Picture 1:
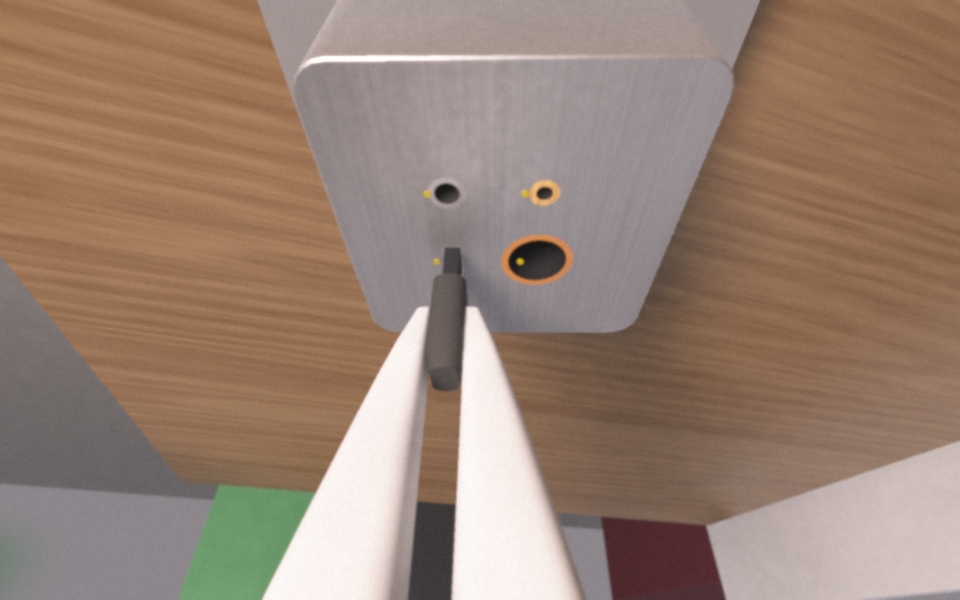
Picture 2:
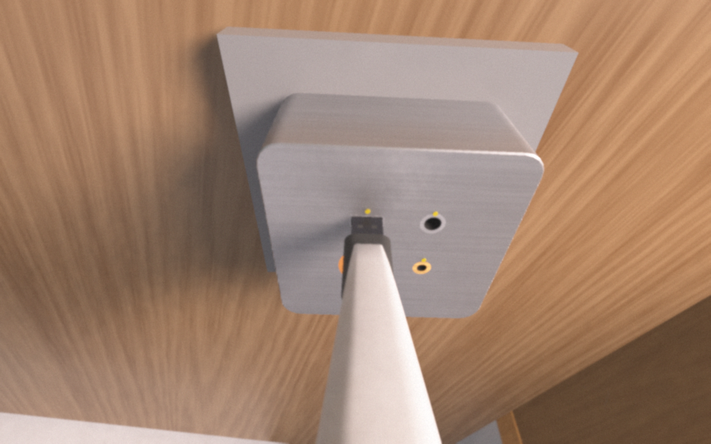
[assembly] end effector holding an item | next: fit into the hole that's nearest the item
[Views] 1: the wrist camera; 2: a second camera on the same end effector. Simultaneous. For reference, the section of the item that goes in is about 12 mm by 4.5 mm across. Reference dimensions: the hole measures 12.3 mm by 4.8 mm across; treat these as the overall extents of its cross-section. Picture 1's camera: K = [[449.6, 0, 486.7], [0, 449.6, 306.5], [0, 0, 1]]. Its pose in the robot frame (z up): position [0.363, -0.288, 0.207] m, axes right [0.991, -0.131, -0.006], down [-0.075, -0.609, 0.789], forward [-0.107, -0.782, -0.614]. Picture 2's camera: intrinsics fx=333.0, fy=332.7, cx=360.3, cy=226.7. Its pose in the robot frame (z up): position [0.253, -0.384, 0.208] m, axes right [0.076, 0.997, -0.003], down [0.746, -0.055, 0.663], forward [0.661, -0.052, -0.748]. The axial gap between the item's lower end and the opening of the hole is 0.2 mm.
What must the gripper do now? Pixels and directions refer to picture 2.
It's lined up and straight, so guide it straight in.
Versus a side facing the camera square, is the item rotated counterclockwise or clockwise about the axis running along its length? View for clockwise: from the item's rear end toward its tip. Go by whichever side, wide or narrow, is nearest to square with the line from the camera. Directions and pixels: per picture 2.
Clockwise
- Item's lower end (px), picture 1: [453, 261]
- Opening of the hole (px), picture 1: [453, 261]
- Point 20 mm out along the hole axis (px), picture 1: [450, 312]
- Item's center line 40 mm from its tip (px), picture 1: [445, 373]
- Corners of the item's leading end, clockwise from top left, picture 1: [444, 248], [459, 248], [461, 274], [447, 274]
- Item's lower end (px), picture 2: [366, 221]
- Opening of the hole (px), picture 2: [366, 221]
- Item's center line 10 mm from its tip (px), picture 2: [367, 238]
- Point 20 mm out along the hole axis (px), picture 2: [367, 258]
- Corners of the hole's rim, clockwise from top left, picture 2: [351, 216], [383, 217], [381, 226], [351, 225]
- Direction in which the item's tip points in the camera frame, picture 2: [0.00, -0.66, 0.75]
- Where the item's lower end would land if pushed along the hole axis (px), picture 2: [366, 221]
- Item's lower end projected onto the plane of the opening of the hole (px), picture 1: [453, 261]
